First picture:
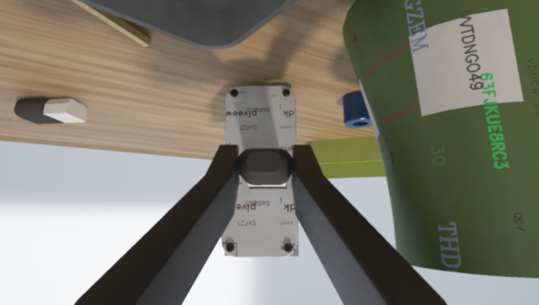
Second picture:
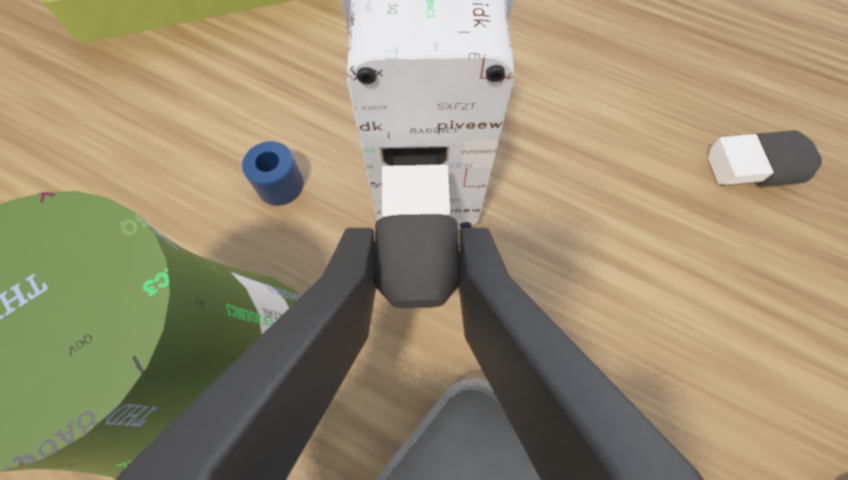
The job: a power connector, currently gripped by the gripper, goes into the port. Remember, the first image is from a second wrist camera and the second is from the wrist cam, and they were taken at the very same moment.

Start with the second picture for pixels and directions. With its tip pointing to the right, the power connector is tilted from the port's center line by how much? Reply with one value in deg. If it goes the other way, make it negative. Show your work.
Tip at [415, 175]
30 mm back along its center line: [417, 261]
If it were straight, that would be at [416, 261]
The difference has a component of 0.3 px to the right
At about 3.3 px/mm, that's 0.3 / 3.3 = 0.1 mm
Its rear end leans asin(0.1 / 30) = 0° that way
So: 0
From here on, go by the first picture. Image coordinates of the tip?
[267, 175]
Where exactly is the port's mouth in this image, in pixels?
[267, 177]
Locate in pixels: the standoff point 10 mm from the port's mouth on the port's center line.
[267, 174]
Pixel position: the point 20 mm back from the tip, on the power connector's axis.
[266, 170]
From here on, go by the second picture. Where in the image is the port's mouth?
[414, 158]
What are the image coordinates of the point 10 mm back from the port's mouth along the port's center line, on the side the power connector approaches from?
[415, 184]
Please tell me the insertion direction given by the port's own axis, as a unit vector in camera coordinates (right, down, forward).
[-0.02, -0.92, 0.39]
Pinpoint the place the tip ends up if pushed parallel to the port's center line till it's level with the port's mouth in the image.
[415, 158]
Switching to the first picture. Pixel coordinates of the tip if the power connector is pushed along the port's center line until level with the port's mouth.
[267, 177]
